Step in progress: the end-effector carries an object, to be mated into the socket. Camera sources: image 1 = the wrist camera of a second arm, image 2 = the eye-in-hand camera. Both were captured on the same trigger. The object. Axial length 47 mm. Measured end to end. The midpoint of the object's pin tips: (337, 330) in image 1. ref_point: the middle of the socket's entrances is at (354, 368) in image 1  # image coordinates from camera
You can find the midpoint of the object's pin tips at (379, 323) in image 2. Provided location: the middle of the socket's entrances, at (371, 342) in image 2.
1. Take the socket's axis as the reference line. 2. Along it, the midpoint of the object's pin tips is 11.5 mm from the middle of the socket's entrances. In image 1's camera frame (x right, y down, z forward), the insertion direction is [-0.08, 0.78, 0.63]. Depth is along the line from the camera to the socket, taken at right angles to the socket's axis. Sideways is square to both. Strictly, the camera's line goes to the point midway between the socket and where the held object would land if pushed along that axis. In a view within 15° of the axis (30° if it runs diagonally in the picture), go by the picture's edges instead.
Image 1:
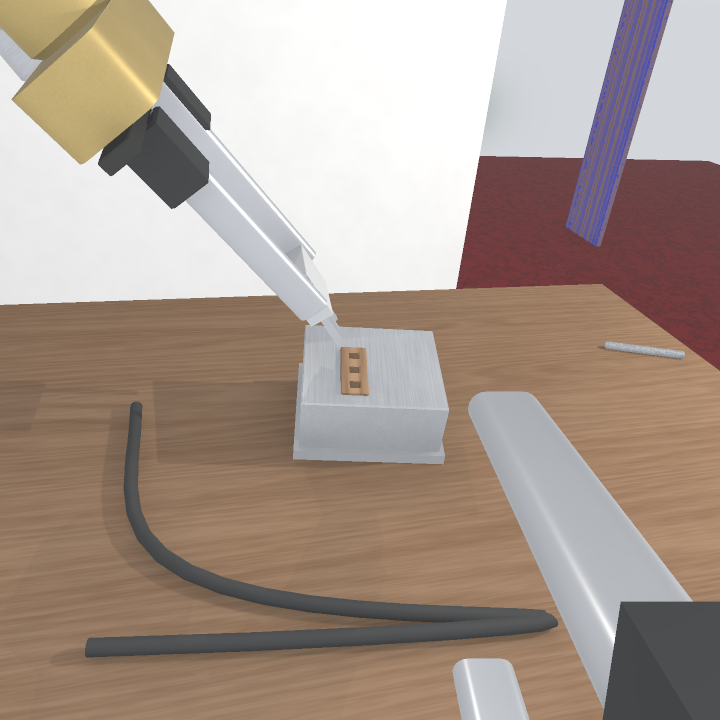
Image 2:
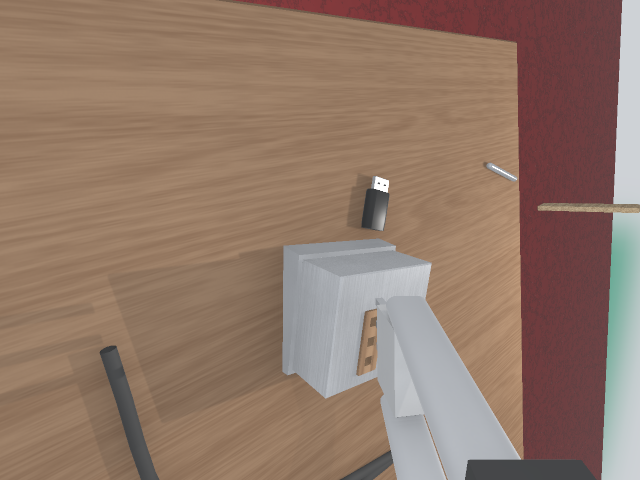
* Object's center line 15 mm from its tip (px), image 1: (323, 310)
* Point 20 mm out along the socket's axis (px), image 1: (357, 339)
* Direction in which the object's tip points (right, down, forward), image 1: [0.47, 0.69, 0.55]
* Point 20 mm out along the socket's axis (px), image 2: (399, 359)
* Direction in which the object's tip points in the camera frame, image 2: [-0.11, -0.20, 0.97]
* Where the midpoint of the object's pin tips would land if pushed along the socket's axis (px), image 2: (363, 315)
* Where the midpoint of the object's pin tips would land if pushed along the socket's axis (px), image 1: (335, 347)

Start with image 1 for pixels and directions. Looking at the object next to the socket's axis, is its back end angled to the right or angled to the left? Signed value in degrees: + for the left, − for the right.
32

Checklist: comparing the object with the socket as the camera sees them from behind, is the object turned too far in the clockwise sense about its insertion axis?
No

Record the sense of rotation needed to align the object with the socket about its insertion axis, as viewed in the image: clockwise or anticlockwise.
clockwise

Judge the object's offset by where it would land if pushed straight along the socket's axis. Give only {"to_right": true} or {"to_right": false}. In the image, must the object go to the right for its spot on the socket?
{"to_right": true}

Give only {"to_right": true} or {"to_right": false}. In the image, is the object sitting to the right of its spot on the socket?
{"to_right": false}

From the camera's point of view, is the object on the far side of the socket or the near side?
The far side

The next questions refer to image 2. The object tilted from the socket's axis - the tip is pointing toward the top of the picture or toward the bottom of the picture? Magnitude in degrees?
Up, 15 degrees

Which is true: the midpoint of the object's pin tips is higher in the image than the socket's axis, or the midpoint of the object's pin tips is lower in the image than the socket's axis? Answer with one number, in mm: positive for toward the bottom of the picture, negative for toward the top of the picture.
-11

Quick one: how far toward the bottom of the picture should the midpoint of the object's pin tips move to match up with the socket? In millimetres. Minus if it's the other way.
11
